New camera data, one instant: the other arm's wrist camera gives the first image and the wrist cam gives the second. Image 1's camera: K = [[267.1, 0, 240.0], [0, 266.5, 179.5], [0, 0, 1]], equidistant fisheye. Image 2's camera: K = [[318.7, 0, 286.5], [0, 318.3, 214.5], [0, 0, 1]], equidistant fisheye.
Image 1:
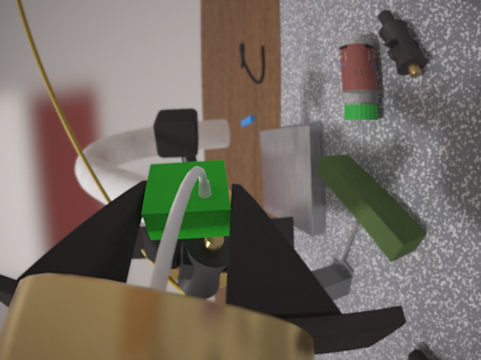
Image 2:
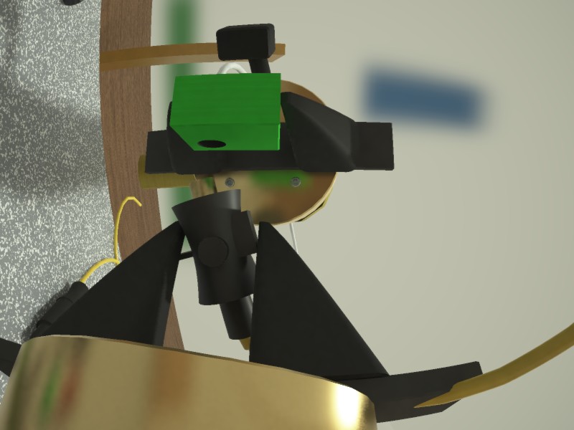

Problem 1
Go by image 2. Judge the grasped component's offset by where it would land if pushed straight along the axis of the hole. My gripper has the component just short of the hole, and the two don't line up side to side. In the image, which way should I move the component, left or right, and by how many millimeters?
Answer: Right, 2.9 mm
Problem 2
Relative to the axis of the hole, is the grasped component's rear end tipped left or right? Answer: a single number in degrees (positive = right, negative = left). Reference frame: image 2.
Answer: 16
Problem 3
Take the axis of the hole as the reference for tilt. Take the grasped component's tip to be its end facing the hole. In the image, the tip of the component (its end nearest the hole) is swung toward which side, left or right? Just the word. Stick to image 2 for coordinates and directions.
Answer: left
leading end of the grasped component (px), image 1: (215, 238)
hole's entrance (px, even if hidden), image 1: (207, 221)
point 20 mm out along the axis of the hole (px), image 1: (209, 246)
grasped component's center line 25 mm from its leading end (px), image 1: (204, 267)
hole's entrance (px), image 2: (211, 144)
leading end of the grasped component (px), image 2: (201, 180)
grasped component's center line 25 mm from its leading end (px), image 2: (220, 251)
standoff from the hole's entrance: 12.9 mm
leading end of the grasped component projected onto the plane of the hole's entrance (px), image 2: (203, 144)
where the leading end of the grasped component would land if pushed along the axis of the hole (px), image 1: (214, 220)
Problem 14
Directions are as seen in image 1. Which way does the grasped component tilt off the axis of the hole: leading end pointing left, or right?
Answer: right
